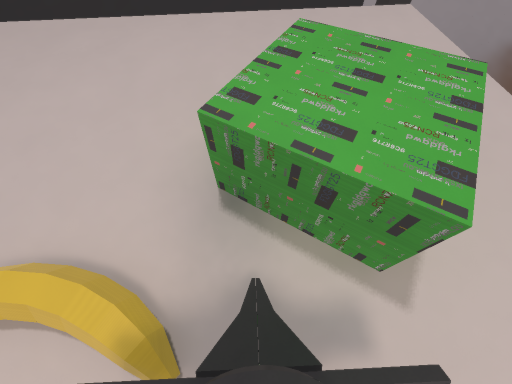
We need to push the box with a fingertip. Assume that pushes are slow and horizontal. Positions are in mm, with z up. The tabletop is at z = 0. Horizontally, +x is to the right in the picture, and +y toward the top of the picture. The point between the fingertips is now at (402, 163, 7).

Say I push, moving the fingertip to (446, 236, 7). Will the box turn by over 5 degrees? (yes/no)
no

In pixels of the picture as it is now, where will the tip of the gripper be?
(311, 182)
